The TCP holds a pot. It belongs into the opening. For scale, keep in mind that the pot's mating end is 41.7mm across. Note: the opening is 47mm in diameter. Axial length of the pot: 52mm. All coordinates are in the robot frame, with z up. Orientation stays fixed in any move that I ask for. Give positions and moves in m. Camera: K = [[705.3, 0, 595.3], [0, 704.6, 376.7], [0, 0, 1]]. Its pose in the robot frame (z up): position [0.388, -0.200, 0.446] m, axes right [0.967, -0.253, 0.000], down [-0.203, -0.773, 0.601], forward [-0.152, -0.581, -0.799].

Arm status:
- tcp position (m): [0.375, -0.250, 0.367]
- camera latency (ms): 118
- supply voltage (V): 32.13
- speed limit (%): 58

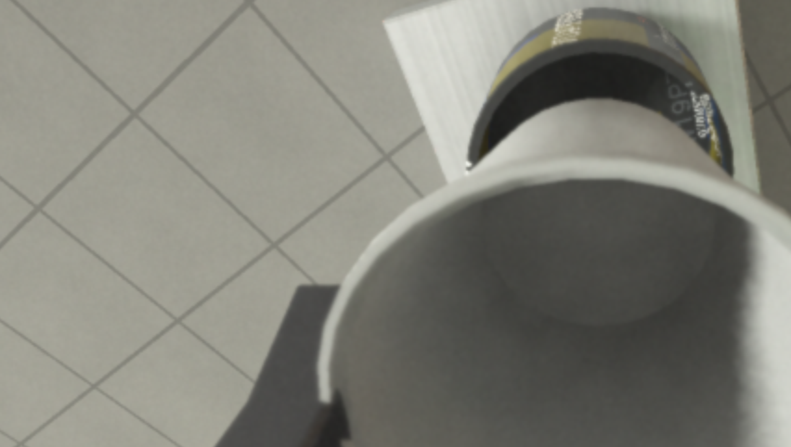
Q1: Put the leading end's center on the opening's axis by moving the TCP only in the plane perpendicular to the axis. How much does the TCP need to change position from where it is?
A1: [0.000, 0.000, 0.000]
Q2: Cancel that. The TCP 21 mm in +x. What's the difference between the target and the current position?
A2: [0.021, 0.000, 0.000]
